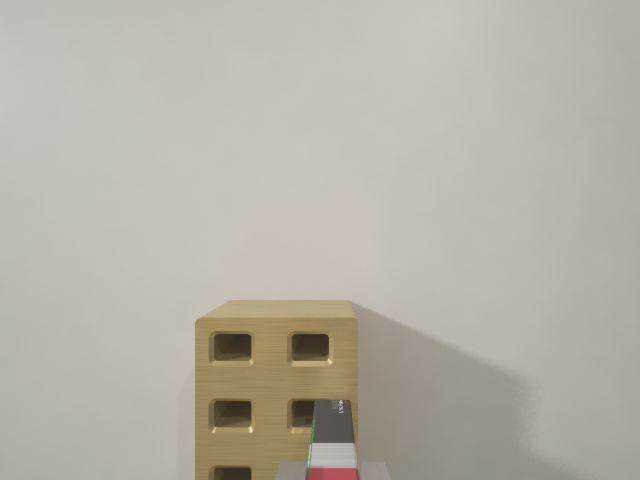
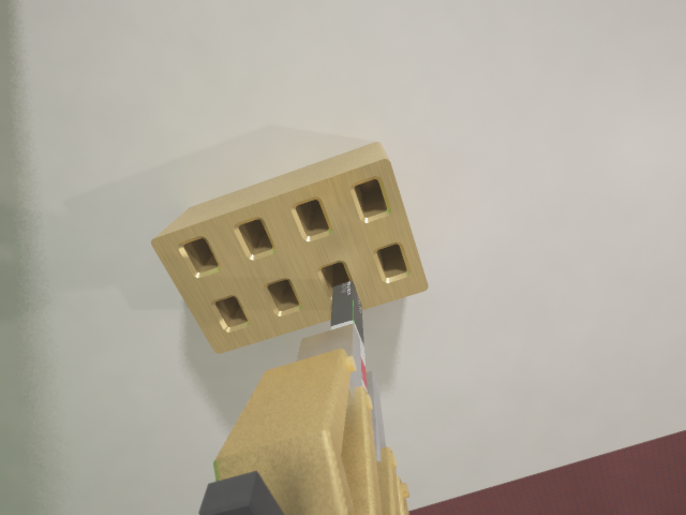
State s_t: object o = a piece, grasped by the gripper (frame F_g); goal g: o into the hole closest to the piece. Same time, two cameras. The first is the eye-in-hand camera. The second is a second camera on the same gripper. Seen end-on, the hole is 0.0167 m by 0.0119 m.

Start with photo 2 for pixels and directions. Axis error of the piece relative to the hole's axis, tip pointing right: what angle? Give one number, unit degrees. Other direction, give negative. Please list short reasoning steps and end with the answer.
Tip at x=347, y=296
20 mm back along its center line: x=347, y=317
If it were straight, that would be at x=347, y=317
The difference has a component of 0.0 px left
At about 2.12 px/mm, that's 0.0 / 2.12 = 0.0 mm
Its back end leans asin(0.0 / 20) = 0° that way
Answer: 0
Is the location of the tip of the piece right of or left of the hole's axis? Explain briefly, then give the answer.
Tip at x=347, y=296, hole at x=336, y=280
Gap along the axis ≈ 1.2 mm
Pushed straight in, it lands at x=347, y=295
Its miss has a component of 11.0 px right
Scale that way ≈ 1.95 px/mm
Offset = 11.0 / 1.95 = 5.6 mm
Answer: Right
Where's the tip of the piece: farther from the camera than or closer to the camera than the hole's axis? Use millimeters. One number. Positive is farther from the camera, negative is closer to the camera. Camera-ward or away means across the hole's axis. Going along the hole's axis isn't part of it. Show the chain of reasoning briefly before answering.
Photo 2: tip at x=347, y=296, hole at x=336, y=280
Photo 1: tip at x=332, y=412, hole at x=310, y=415
Let g be the gap along the axis, d the offset away from photo 2's camera, and s the offset to the right in photo 2
s ≈ 5.6 mm
In photo 2 it looks 8.0 mm out along the axis: 0.46 g + 0.89 d - 0.03 s = 8.0
In photo 1 it looks 9.6 mm across the axis (right is positive): 0.97 d + 0.23 s = 9.6
Solving: g = 1.2 mm, d = 8.6 mm
Answer: 8.6
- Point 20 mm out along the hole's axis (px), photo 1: x=307, y=439
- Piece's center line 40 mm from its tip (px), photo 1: x=332, y=464
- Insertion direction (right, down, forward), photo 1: [0.00, 0.00, 1.00]
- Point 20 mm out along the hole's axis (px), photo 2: x=335, y=300
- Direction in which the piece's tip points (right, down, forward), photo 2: [-0.02, -0.41, 0.91]
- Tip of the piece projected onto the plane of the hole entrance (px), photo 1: x=332, y=410
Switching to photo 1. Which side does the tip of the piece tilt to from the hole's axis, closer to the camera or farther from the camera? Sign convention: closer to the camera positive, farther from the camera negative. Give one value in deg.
0
